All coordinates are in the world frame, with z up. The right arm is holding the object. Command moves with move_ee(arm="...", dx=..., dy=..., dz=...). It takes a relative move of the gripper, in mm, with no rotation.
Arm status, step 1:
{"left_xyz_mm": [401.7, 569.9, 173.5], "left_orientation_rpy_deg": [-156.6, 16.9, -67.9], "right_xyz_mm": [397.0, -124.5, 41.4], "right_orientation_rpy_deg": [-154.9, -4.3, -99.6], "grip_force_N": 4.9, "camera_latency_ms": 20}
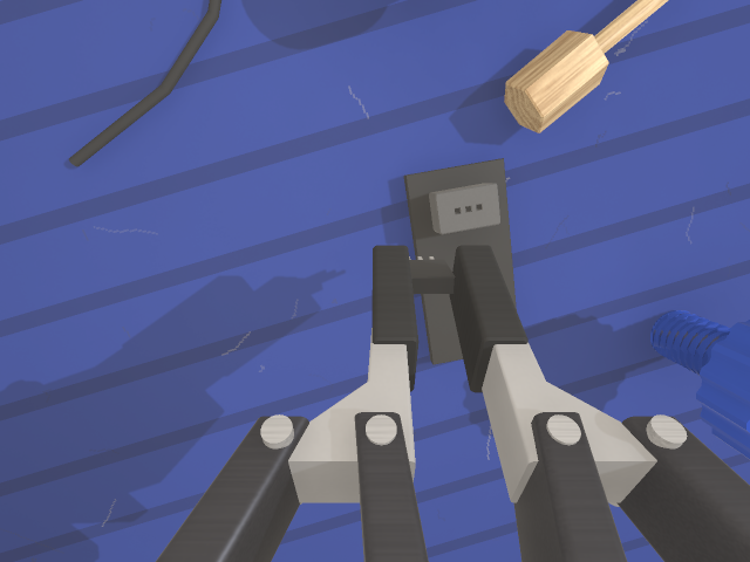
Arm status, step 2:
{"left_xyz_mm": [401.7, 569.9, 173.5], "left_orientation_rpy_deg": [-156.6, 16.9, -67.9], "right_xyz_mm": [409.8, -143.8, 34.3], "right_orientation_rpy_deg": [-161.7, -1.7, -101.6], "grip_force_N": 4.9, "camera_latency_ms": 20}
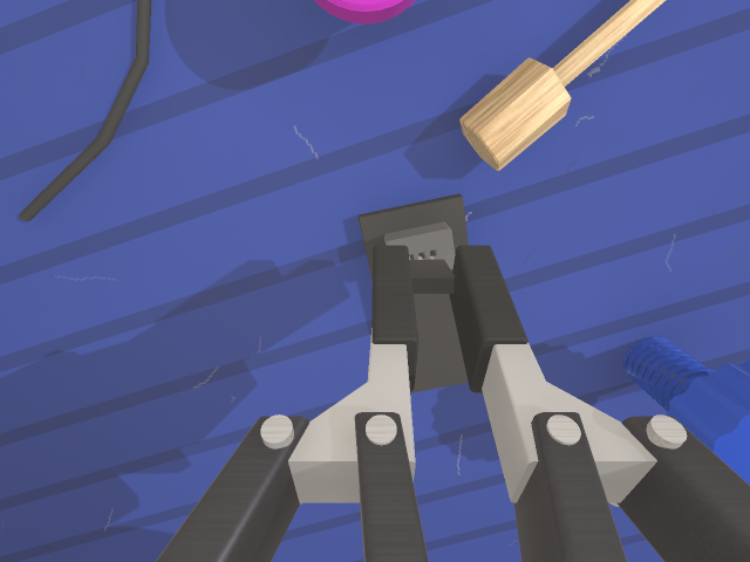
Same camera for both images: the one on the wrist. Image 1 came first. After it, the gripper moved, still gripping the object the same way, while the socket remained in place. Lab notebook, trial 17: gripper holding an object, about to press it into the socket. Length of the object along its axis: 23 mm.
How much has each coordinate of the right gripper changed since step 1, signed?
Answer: [12.8, -19.3, -7.1]
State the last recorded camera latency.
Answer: 20 ms
